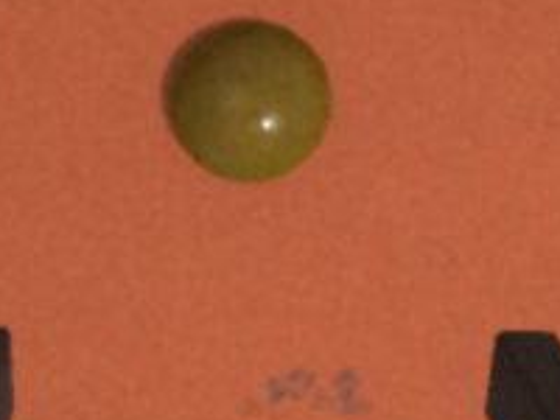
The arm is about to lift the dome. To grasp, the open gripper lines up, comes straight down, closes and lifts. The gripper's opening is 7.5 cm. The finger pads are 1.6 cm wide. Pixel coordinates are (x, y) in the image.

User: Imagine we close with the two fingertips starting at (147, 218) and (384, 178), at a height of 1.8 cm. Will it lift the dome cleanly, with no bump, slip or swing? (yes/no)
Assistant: no
